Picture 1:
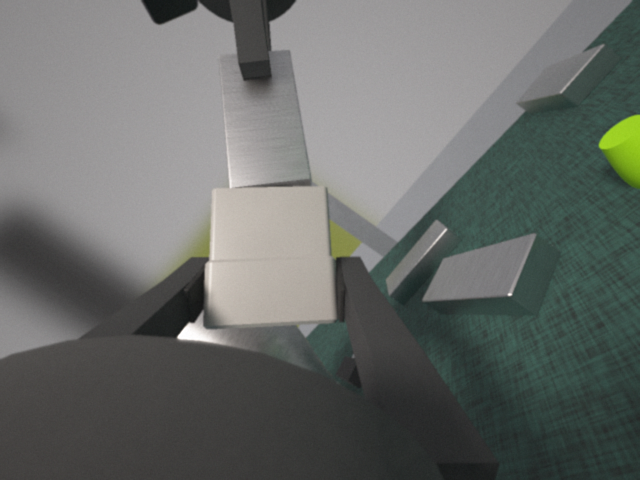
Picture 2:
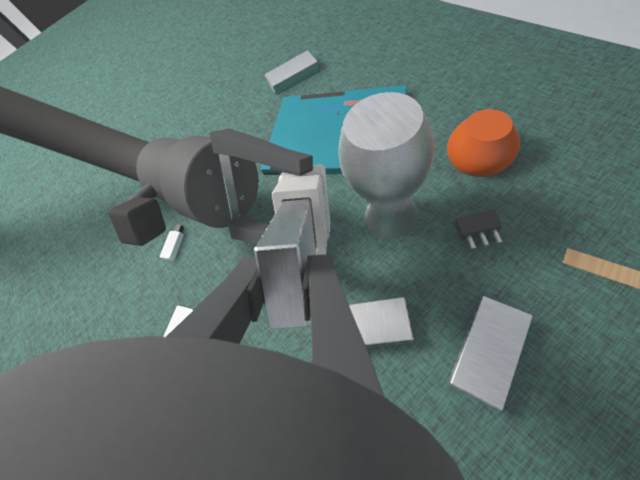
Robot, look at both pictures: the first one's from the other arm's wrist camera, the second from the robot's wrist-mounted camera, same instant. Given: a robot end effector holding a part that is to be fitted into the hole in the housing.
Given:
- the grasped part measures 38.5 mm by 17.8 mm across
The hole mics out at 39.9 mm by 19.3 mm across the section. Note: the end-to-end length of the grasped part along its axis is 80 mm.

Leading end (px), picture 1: [272, 193]
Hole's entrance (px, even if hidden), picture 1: [273, 199]
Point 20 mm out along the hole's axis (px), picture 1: [272, 162]
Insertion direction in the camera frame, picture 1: [0.05, 0.97, -0.25]
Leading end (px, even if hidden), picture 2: [299, 228]
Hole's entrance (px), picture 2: [300, 226]
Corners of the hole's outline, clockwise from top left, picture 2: [281, 199], [310, 196], [317, 252], [290, 253]
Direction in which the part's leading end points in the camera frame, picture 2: [0.02, -0.35, 0.94]
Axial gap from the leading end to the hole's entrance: 3 mm
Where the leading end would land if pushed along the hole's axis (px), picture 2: [300, 226]
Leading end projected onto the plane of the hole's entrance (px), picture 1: [272, 199]

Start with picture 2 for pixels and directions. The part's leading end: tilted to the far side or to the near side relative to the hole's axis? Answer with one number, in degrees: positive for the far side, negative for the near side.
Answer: 7

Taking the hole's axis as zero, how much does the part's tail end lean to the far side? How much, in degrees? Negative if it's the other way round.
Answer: -7

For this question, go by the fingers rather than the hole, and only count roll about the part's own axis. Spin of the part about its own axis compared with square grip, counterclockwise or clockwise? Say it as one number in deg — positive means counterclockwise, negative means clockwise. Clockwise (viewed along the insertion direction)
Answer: 3

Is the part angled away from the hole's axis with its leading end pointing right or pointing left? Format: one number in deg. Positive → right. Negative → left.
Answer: 0

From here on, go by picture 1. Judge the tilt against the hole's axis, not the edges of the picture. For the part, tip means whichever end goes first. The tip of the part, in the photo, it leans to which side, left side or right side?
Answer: right

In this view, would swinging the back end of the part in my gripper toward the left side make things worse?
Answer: Yes
